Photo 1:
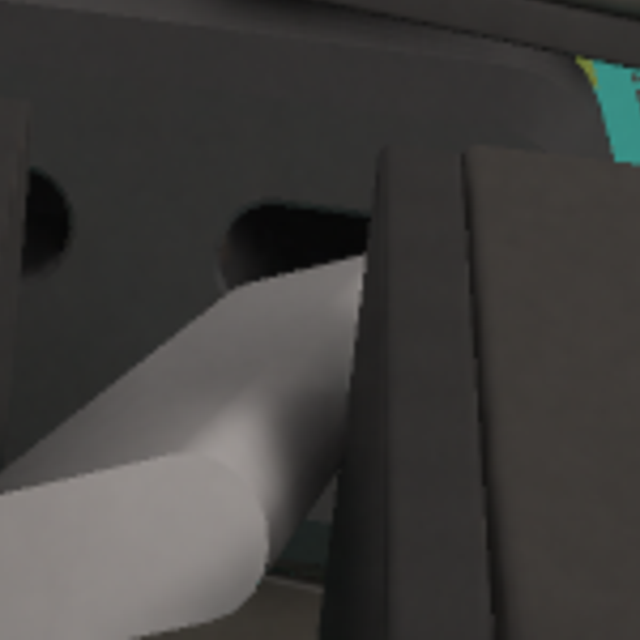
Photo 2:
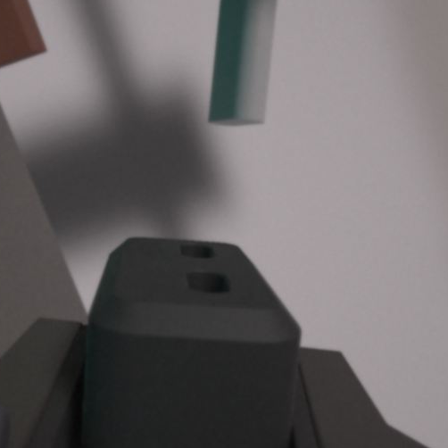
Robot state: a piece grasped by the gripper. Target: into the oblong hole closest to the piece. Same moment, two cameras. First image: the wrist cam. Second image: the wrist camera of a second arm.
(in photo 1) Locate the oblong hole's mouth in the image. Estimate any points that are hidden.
[328, 269]
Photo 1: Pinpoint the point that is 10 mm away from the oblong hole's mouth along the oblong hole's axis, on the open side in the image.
[309, 317]
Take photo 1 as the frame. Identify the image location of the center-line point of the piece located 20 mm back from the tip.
[210, 437]
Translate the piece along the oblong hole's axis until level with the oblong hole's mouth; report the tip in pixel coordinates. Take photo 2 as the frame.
[220, 283]
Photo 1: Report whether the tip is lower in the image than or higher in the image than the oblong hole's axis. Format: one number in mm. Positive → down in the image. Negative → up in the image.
-1.3
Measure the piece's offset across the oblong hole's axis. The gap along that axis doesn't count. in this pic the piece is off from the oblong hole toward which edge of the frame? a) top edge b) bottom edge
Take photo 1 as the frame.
a
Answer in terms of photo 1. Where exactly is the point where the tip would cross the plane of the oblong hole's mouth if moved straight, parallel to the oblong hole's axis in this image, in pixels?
[354, 237]
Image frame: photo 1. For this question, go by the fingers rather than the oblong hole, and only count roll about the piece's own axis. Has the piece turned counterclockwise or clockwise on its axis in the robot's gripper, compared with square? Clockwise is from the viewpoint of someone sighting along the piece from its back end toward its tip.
Counterclockwise
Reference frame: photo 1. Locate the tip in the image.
[324, 320]
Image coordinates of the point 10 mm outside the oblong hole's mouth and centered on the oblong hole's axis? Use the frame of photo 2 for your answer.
[215, 188]
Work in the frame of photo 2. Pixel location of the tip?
[235, 122]
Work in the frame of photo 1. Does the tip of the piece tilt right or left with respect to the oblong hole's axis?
Right
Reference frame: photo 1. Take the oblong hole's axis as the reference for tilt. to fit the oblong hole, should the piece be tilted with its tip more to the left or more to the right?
left
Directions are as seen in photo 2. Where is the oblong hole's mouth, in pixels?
[207, 280]
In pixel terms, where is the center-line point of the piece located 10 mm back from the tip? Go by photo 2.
[245, 23]
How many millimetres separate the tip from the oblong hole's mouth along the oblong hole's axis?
17.0 mm
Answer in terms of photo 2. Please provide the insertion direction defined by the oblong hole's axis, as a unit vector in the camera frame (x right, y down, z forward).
[-0.07, 0.99, 0.14]
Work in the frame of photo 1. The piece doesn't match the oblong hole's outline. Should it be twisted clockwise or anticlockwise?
clockwise
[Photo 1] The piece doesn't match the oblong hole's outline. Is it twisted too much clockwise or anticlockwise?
anticlockwise
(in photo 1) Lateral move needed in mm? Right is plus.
-1.1 mm
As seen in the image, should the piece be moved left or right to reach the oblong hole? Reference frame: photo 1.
Left
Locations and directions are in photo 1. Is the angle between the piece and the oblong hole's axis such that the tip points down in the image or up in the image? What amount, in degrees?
2° down
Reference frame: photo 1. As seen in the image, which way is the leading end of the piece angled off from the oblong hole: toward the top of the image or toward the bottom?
bottom
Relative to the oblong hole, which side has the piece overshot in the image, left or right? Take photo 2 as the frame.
Right
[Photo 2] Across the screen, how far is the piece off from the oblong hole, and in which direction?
1.5 mm to the right
